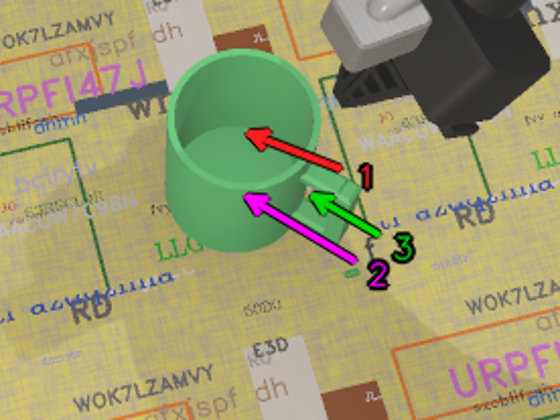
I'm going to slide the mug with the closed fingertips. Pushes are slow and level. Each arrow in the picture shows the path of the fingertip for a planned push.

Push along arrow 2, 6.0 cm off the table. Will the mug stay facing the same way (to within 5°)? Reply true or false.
false
